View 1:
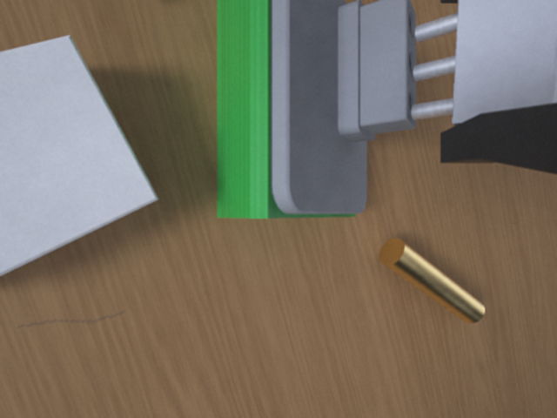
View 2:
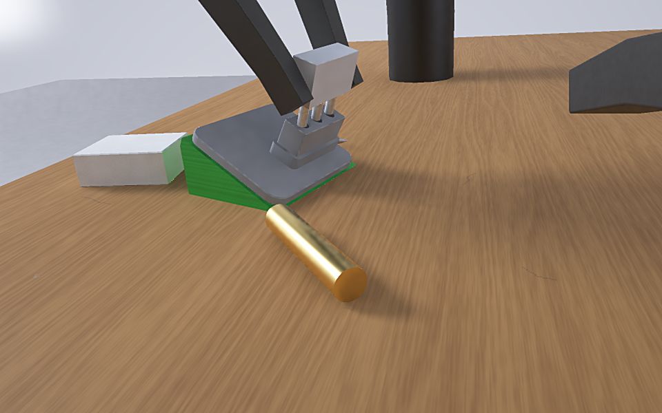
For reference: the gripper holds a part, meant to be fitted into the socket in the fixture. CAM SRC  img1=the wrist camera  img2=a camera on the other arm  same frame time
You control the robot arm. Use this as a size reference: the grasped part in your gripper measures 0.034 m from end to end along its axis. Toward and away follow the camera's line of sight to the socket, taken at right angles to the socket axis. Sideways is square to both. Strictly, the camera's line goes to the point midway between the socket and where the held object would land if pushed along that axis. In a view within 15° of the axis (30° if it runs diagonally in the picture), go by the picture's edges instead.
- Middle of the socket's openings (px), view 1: [411, 63]
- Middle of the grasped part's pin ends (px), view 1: [416, 73]
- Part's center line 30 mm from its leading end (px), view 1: [537, 45]
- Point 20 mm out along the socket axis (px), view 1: [487, 46]
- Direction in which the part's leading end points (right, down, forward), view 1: [-0.73, -0.05, 0.69]
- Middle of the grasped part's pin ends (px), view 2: [315, 118]
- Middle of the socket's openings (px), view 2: [316, 118]
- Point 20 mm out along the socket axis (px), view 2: [330, 84]
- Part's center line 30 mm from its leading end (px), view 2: [326, 61]
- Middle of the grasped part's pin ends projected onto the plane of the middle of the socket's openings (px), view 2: [314, 120]
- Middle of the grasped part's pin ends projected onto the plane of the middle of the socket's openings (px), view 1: [412, 74]
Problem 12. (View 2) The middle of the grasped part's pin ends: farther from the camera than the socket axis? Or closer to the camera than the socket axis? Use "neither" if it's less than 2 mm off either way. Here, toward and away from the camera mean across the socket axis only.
Closer
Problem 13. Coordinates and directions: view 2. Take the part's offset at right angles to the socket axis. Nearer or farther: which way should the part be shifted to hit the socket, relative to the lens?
Farther
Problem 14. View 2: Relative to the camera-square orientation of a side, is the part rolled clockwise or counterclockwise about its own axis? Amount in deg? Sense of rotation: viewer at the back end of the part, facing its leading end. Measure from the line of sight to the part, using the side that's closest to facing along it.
Clockwise, 30.8 degrees
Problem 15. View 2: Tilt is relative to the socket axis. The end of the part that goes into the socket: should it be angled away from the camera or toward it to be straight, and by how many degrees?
Away from the camera, 2.1°
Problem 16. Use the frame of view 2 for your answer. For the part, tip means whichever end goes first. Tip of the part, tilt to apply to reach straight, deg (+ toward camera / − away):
-2.1°
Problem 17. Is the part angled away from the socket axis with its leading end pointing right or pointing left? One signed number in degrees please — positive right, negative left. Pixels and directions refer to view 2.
10.5
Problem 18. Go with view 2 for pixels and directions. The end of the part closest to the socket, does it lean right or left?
It leans right.
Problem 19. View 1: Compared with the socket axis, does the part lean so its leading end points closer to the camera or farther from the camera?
Farther
